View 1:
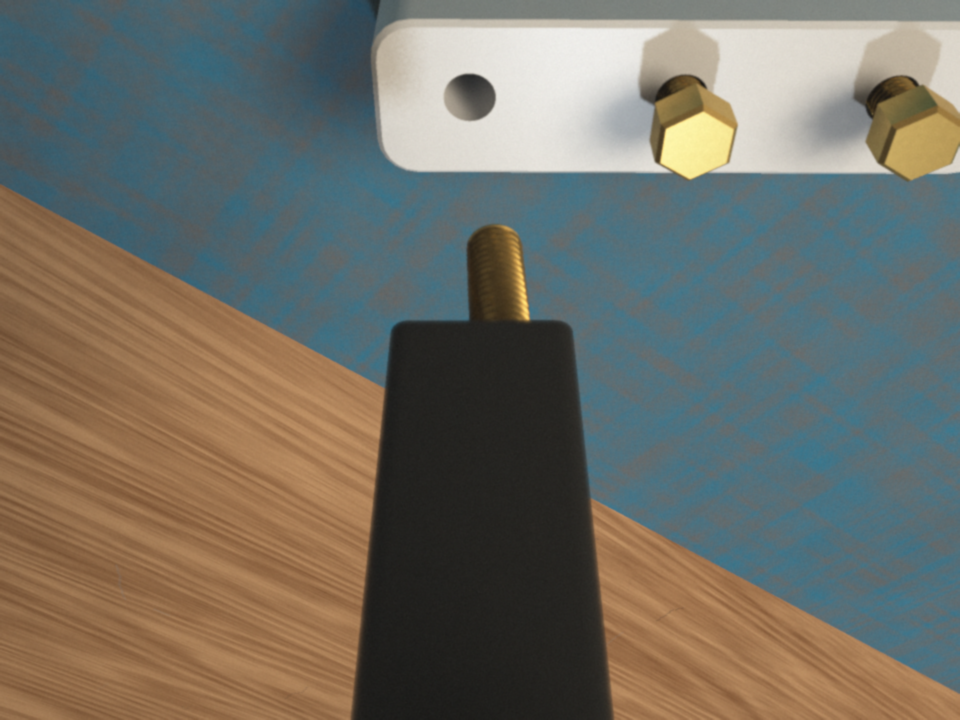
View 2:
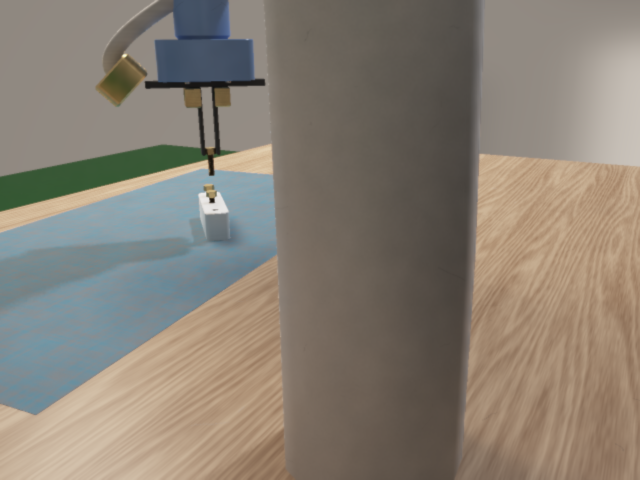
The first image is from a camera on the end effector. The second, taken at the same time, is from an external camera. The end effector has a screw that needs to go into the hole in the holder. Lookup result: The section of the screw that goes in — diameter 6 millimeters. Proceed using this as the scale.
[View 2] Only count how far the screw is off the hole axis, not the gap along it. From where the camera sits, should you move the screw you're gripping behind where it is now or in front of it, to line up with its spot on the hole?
In front
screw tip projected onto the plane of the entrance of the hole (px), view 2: (214, 209)
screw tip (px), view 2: (211, 175)
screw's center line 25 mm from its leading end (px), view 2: (210, 148)
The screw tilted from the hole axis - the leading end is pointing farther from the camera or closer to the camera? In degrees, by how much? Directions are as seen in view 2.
closer, 2°
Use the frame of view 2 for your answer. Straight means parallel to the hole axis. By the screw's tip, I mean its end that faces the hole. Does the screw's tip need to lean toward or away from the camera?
It needs to lean away from the camera.
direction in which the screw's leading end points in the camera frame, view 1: [-0.03, -0.70, 0.71]
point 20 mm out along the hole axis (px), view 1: (468, 184)
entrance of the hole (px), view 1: (469, 97)
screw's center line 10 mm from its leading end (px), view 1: (498, 308)
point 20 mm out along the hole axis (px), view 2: (213, 189)
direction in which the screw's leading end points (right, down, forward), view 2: [0.01, 0.96, 0.28]
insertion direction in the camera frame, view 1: [0.00, -0.70, 0.71]
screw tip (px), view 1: (494, 245)
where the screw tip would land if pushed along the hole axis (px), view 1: (491, 93)
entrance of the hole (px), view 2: (214, 209)
